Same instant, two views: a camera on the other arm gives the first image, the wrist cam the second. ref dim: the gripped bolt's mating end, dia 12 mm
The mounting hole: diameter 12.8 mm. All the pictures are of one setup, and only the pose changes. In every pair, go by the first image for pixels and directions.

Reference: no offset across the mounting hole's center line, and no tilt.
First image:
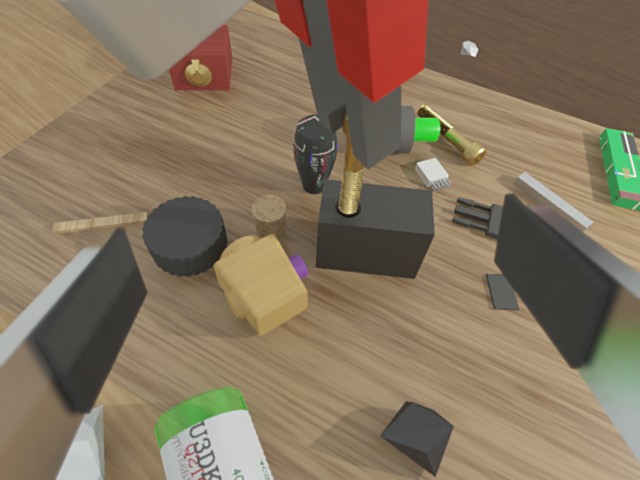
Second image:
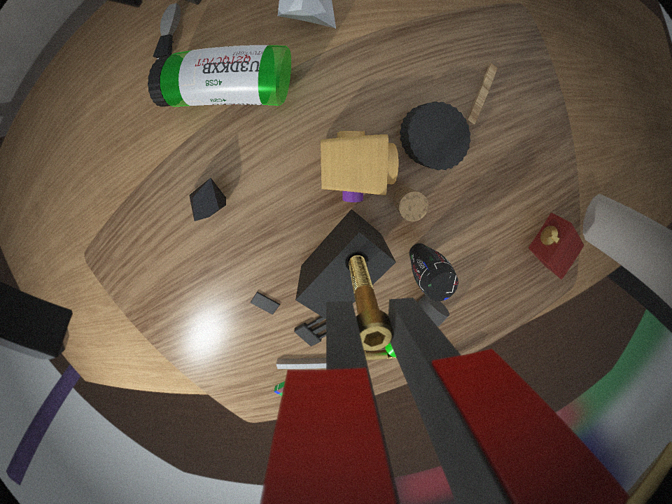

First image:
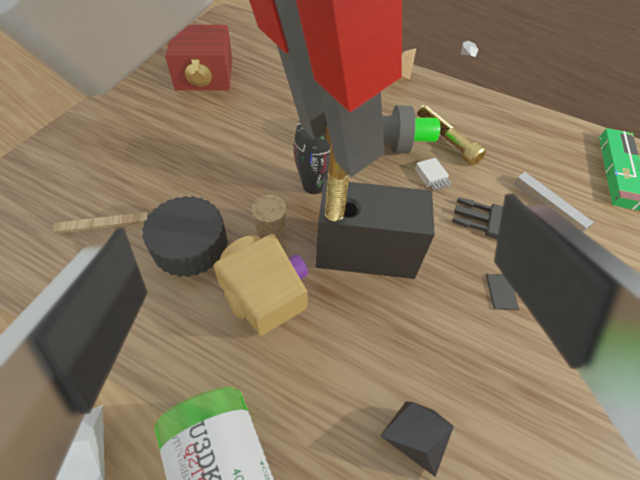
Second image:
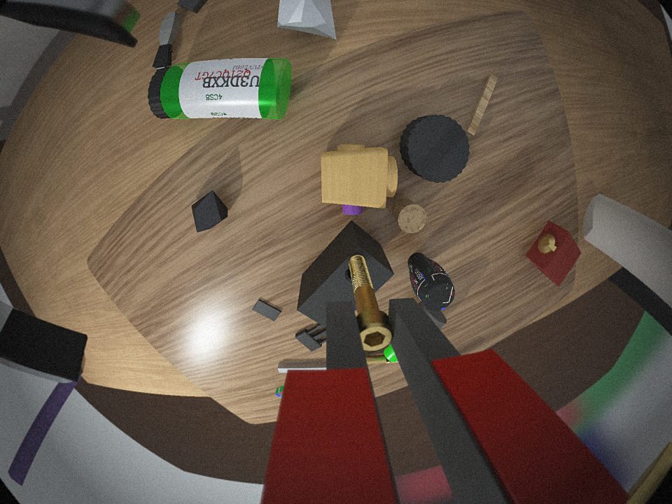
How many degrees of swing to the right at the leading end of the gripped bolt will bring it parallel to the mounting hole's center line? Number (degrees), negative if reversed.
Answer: 0
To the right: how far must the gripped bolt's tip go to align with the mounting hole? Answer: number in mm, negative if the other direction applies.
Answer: 8.1
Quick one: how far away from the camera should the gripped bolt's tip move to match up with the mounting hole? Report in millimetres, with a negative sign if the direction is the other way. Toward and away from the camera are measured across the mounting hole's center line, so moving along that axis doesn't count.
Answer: 7.2
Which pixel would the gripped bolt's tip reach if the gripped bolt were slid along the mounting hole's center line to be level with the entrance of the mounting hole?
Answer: (334, 214)
